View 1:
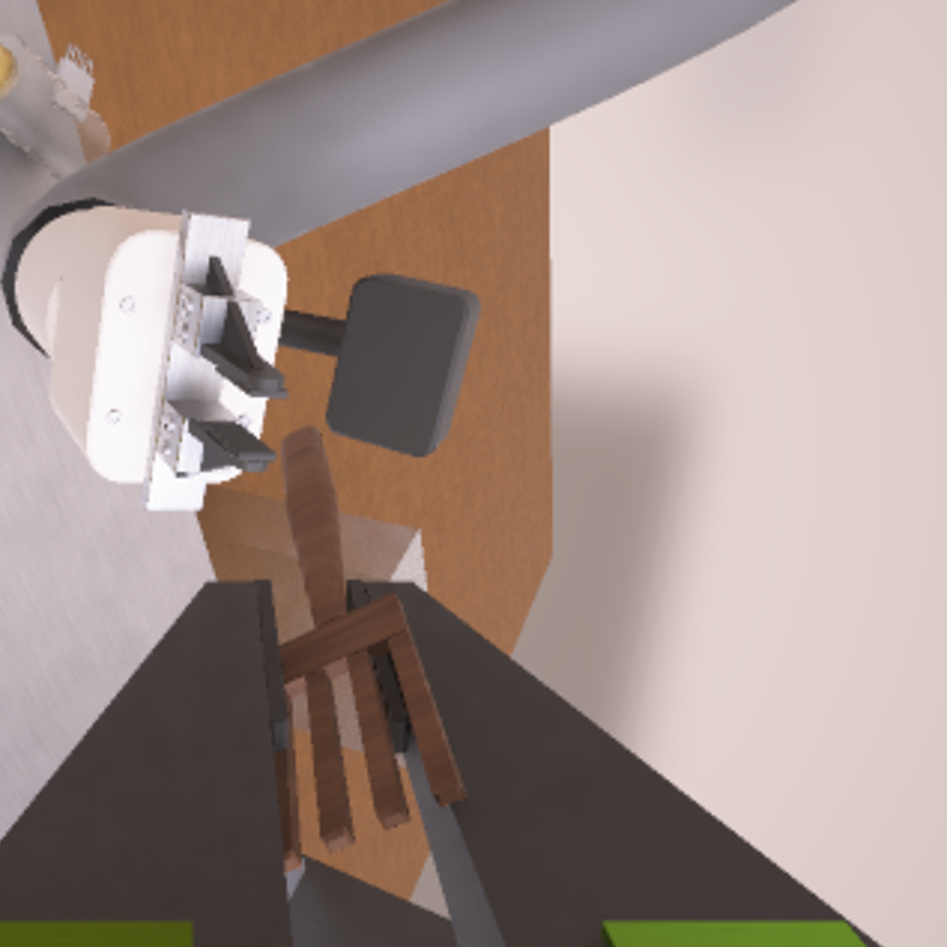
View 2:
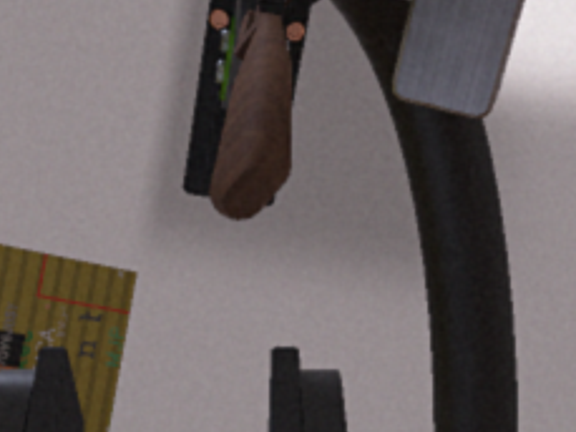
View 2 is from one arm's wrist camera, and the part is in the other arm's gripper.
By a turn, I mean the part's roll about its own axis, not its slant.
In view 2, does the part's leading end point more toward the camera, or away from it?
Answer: toward
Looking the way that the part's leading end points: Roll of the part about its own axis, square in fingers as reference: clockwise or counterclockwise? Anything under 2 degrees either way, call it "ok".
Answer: counterclockwise
